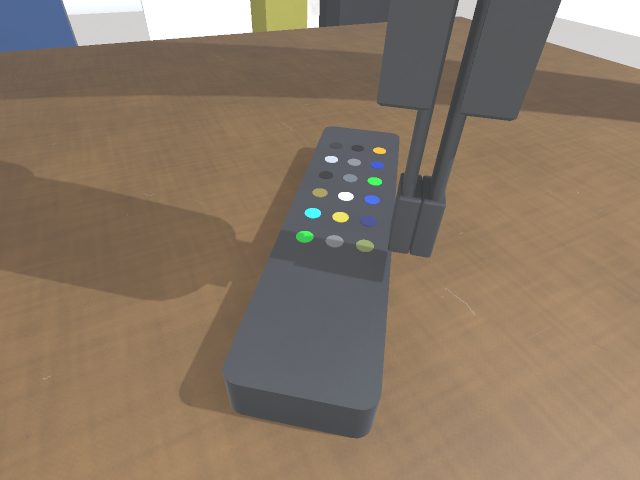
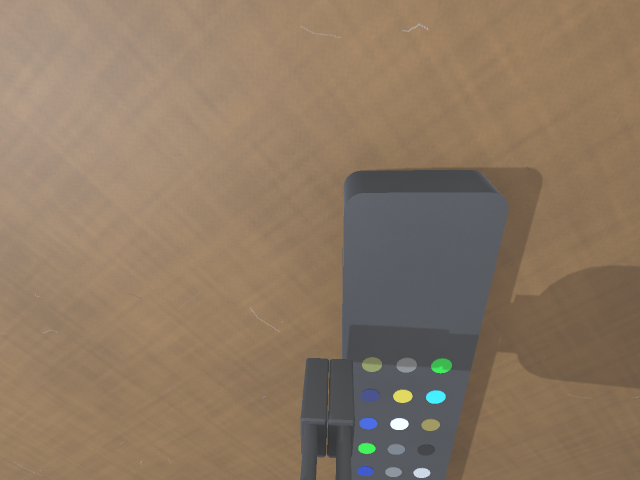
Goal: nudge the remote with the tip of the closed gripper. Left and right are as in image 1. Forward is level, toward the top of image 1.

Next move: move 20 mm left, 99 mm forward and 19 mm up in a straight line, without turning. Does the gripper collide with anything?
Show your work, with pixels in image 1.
Path of the gripper's tip: (409, 239) to (342, 81)
Height above the table: 33 mm to 52 mm
Nothing is in the way.
Answer: No
